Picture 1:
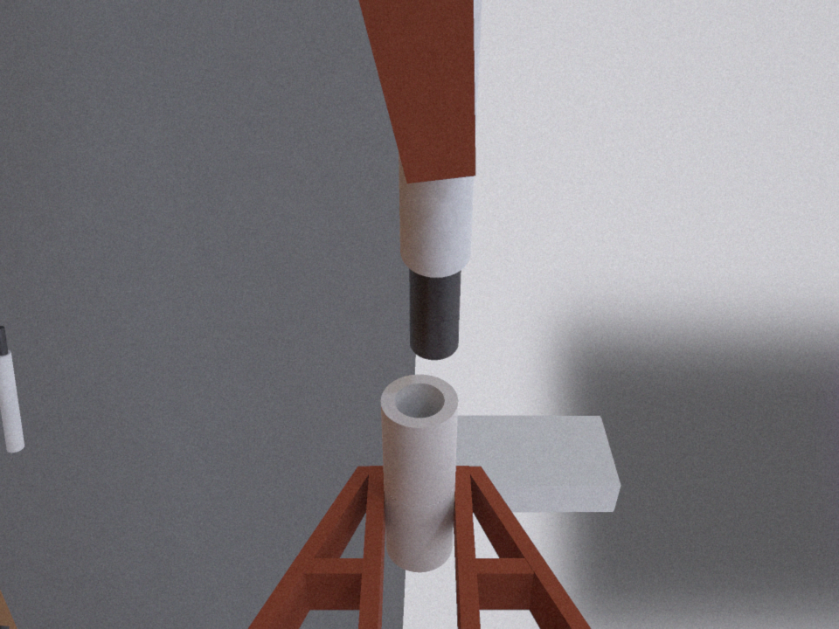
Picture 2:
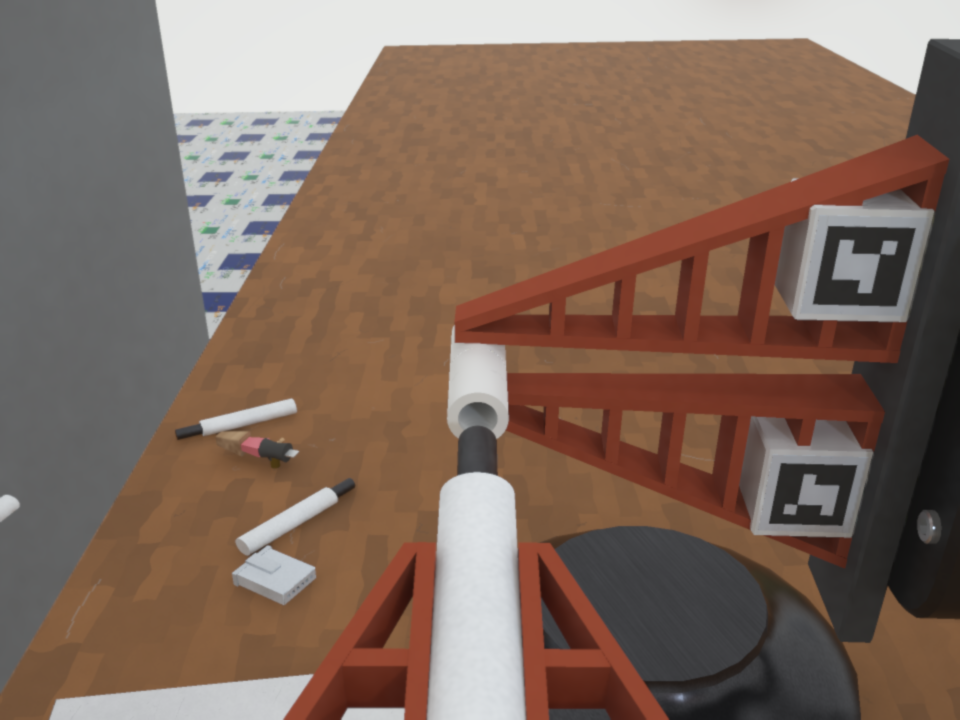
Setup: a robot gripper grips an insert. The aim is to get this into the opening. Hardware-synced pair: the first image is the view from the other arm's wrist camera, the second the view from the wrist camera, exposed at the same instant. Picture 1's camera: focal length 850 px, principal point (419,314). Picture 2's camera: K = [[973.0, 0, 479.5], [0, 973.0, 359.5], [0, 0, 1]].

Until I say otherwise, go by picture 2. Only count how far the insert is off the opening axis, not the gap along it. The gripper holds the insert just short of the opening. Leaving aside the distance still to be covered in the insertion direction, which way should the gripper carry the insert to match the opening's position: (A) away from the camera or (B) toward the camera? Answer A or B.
A
